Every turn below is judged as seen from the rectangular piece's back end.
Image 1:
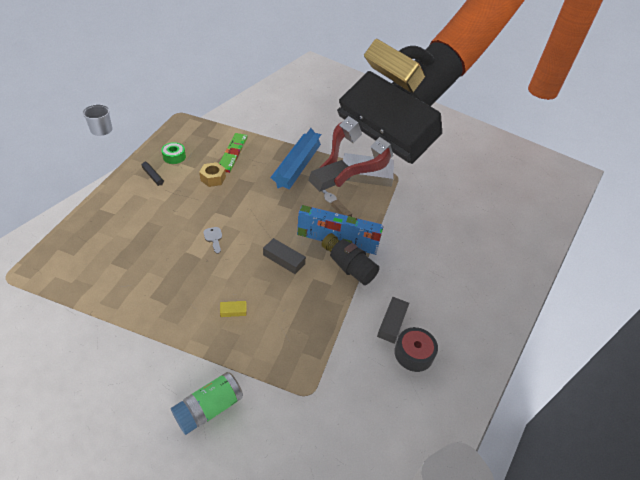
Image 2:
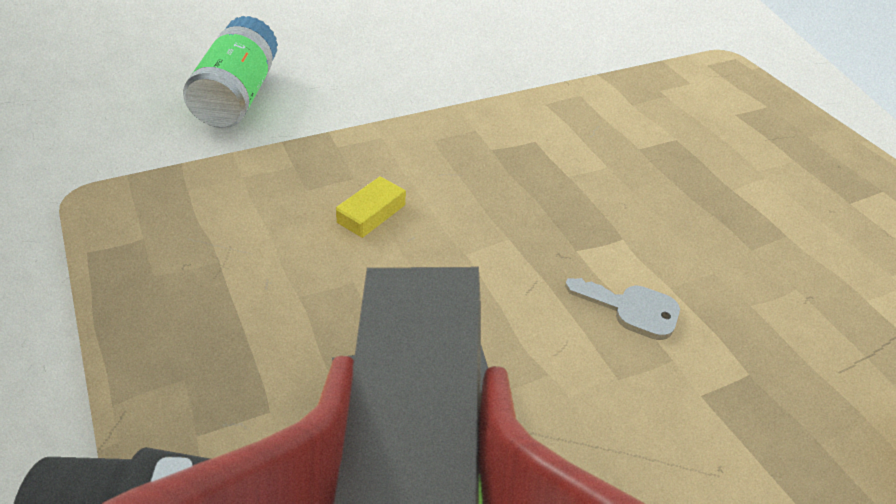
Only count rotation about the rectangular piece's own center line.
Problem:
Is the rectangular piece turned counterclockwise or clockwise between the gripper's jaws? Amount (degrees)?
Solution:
counterclockwise, 7.5 degrees
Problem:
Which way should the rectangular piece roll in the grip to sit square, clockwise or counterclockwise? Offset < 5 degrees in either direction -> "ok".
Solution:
clockwise
